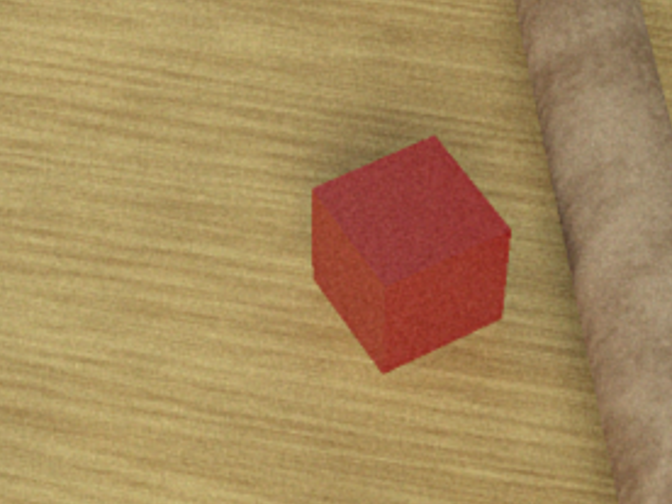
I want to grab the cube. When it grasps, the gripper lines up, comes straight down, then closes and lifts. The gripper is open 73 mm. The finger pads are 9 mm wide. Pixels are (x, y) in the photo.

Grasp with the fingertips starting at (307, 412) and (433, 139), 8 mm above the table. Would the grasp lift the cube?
Yes
